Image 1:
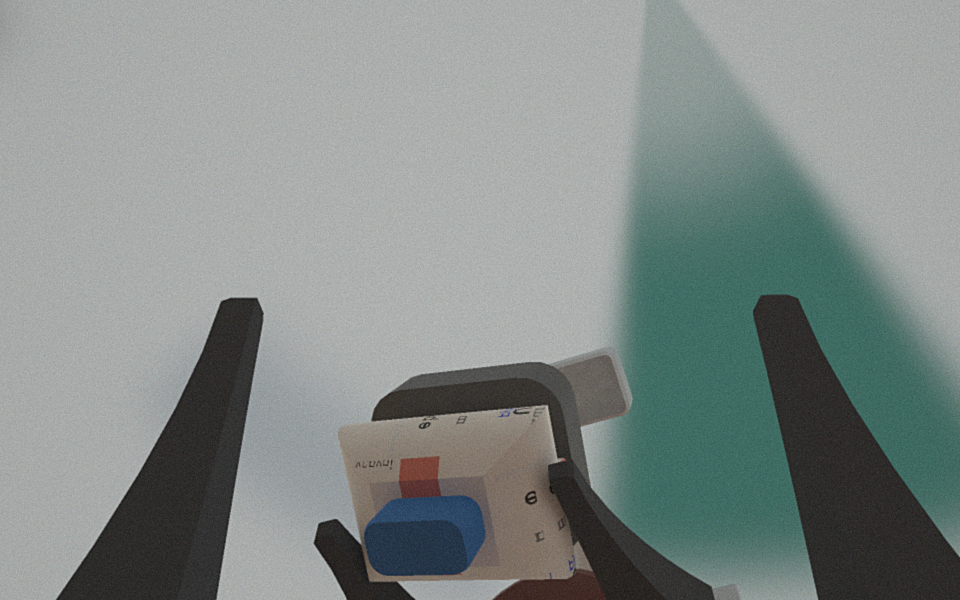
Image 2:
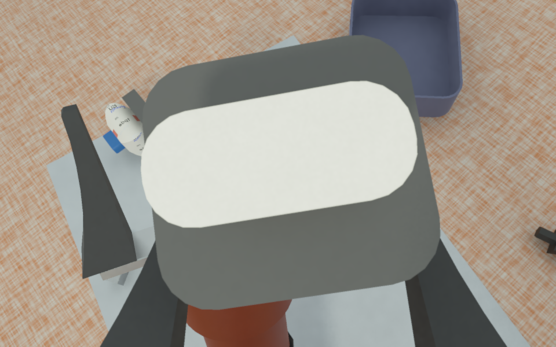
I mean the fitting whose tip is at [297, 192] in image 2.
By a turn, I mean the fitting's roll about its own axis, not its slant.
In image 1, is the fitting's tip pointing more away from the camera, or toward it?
Toward

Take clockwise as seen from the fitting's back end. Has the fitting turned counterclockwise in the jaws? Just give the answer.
Yes

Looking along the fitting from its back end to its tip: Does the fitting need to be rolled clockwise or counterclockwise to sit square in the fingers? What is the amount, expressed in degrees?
Clockwise, 8°
